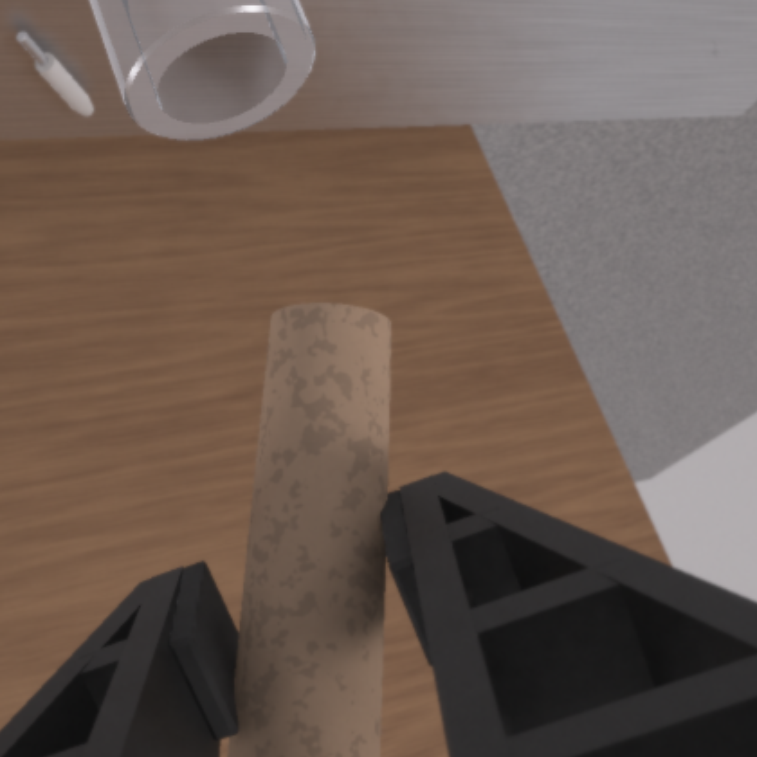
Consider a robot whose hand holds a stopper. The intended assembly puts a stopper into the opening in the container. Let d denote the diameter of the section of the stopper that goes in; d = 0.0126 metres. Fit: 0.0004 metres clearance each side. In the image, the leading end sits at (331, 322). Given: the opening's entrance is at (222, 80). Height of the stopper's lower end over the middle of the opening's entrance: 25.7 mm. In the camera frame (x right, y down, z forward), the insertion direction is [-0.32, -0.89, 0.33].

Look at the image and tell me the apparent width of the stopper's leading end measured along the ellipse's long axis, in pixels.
120 px

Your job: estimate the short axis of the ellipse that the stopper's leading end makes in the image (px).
36 px

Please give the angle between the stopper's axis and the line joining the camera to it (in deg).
73°

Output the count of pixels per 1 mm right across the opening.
10.2

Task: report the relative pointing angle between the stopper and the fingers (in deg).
59°

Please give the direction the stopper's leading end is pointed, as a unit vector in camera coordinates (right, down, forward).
[0.07, -0.97, 0.22]

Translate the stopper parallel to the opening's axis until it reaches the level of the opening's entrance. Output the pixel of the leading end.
(247, 104)

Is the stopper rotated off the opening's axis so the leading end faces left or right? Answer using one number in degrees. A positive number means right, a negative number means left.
23

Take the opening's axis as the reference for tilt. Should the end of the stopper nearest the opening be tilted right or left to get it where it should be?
left

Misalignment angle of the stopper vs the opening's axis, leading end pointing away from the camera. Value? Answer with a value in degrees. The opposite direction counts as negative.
-4

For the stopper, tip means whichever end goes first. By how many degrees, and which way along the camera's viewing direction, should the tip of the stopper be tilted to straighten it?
4° away from the camera

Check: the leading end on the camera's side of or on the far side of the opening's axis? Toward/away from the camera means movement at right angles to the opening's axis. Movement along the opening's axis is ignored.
far side
